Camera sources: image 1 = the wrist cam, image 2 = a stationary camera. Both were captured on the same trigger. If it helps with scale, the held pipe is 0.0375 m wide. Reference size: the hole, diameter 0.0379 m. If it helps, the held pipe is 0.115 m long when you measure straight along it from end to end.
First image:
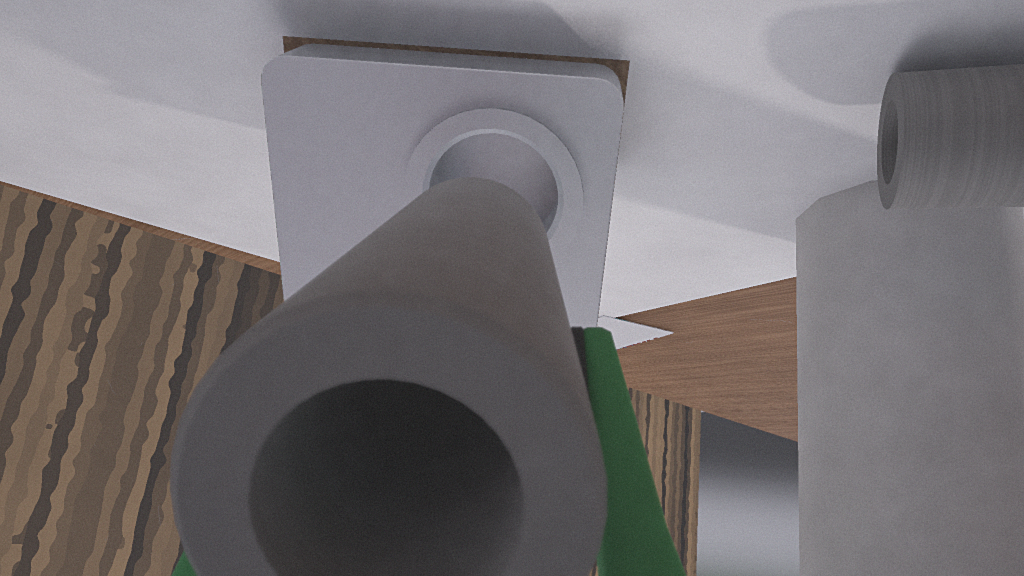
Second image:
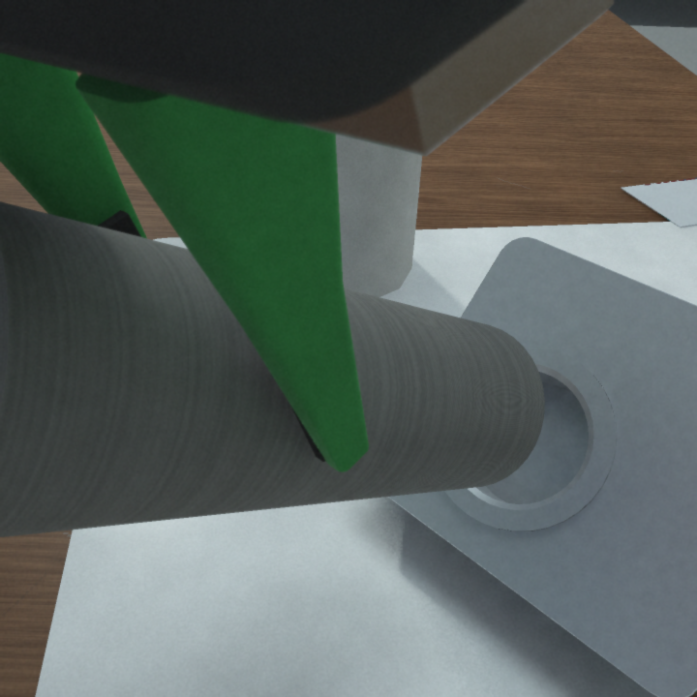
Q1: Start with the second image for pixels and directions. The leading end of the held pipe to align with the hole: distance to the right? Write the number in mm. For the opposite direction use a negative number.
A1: 0
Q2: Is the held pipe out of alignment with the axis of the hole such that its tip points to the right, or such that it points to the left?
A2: right
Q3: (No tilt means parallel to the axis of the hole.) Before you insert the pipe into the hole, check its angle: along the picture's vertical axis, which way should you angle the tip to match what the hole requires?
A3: Down
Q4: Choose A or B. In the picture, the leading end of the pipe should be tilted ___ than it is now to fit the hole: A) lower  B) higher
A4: A
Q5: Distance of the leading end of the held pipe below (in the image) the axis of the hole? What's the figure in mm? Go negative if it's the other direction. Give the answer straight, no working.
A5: 0
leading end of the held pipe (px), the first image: (471, 256)
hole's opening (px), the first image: (492, 199)
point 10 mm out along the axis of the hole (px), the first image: (487, 211)
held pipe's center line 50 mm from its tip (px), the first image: (453, 310)
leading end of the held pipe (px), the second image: (467, 404)
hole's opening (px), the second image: (516, 434)
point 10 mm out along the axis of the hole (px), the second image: (506, 427)
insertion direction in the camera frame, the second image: [0.47, 0.27, 0.84]
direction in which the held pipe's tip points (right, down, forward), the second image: [0.64, 0.10, 0.77]
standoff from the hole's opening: 41 mm
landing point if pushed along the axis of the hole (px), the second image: (516, 434)
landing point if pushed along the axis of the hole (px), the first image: (492, 199)
